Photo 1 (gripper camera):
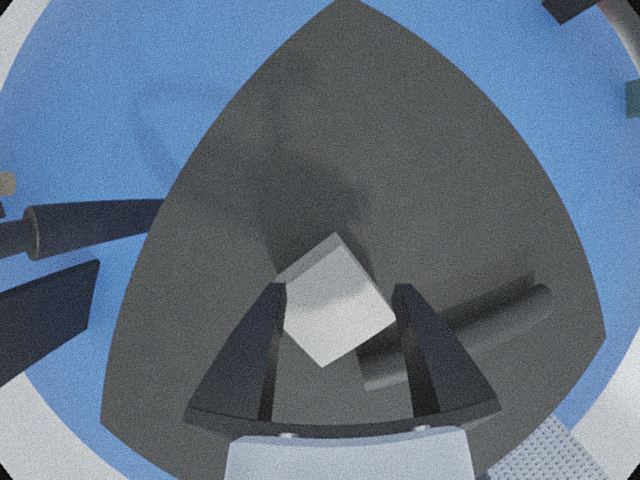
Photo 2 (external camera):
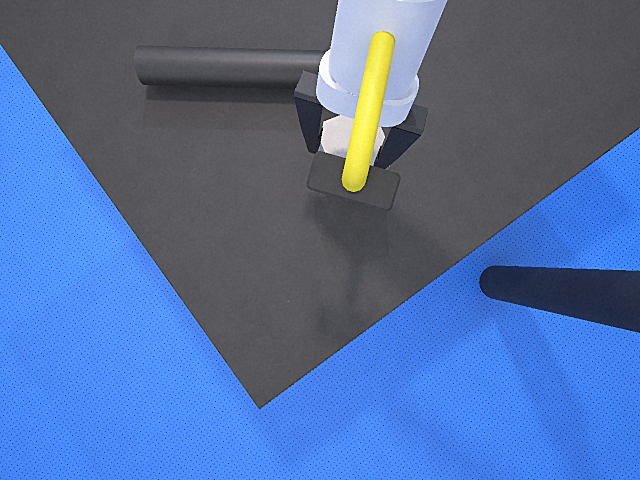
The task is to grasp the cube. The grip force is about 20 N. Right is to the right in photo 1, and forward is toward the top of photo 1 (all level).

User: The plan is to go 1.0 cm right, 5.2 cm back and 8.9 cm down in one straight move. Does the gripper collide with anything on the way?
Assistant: Yes.
